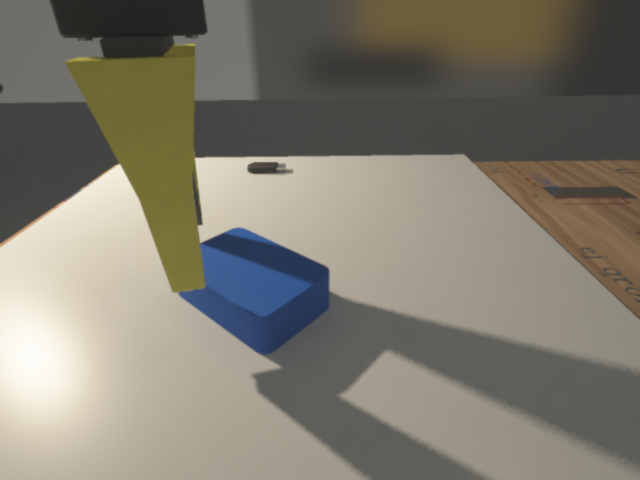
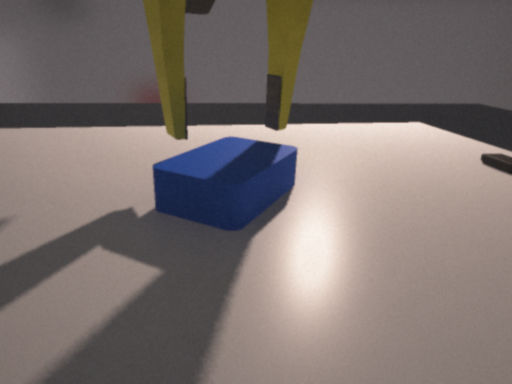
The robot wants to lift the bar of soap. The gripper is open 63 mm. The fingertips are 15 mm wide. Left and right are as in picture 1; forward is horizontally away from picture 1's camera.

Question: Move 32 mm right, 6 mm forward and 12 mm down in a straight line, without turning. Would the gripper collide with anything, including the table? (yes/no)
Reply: yes
